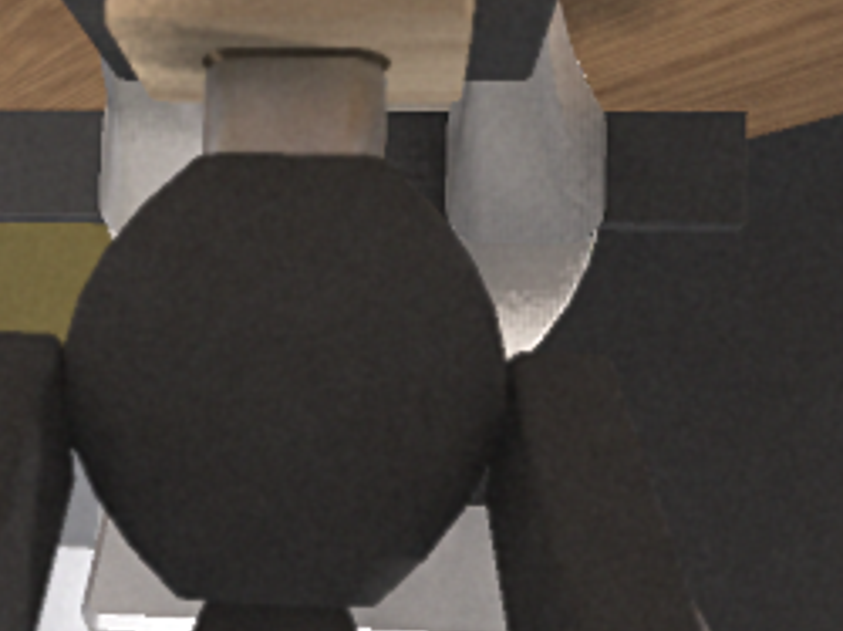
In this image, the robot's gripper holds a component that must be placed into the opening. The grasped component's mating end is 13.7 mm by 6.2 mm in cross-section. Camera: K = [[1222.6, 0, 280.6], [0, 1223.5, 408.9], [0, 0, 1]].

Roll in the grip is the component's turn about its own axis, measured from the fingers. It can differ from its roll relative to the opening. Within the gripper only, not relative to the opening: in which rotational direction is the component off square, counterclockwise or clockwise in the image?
Counterclockwise

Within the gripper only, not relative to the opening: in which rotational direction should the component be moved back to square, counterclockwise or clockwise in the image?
Clockwise

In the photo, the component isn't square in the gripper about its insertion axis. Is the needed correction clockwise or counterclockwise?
Clockwise
